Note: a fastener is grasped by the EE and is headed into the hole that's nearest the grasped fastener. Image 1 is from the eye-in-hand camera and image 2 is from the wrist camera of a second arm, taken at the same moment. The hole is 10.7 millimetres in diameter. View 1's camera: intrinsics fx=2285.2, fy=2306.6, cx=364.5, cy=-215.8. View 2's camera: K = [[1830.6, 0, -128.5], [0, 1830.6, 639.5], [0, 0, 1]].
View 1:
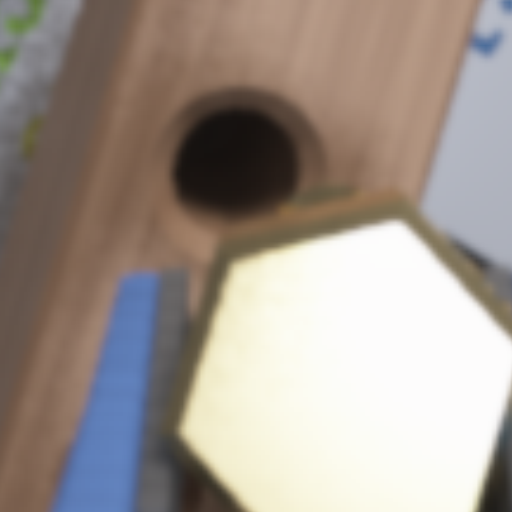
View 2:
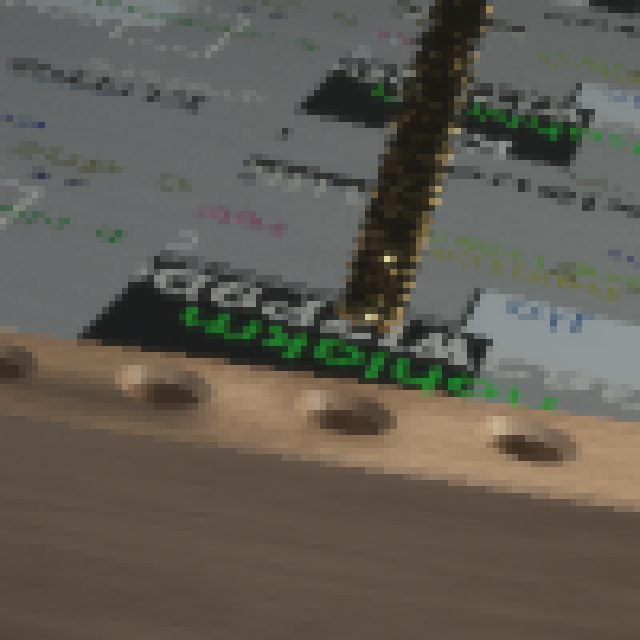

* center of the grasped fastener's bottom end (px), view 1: (333, 249)
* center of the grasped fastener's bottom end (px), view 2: (367, 319)
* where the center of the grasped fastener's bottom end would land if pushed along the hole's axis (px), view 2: (340, 427)
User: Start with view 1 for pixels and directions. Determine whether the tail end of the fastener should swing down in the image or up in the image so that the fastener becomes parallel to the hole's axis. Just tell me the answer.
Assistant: down
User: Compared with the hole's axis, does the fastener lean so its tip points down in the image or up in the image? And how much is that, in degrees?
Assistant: 7° down
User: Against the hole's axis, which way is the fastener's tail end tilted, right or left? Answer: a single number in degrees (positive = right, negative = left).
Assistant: -9
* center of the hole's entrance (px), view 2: (345, 412)
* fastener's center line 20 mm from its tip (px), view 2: (410, 176)
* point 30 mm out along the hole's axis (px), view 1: (292, 255)
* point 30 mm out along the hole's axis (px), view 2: (394, 217)
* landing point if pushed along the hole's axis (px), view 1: (299, 205)
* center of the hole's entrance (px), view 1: (239, 176)
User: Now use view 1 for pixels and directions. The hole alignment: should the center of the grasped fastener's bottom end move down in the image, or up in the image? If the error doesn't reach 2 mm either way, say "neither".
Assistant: up
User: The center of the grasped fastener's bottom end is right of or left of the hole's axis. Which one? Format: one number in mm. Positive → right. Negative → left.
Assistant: 4.9
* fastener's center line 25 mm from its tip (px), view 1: (337, 288)
